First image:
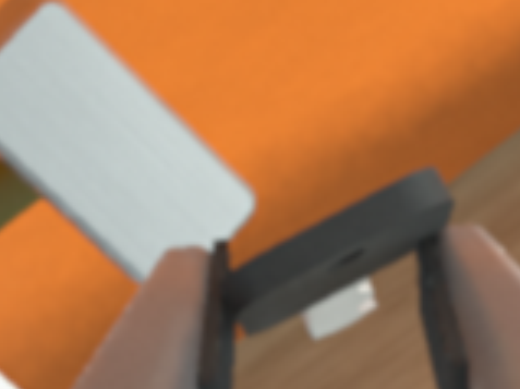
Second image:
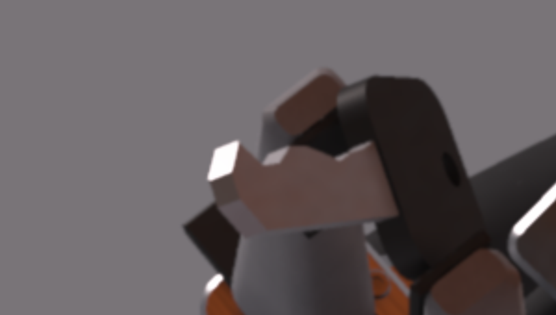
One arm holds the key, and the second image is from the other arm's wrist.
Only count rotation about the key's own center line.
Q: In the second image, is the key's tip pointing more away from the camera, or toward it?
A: Toward
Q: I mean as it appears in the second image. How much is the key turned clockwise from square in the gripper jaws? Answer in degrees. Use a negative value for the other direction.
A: 24
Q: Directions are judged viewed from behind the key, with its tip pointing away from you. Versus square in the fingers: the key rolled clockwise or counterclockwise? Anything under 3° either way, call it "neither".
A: Counterclockwise
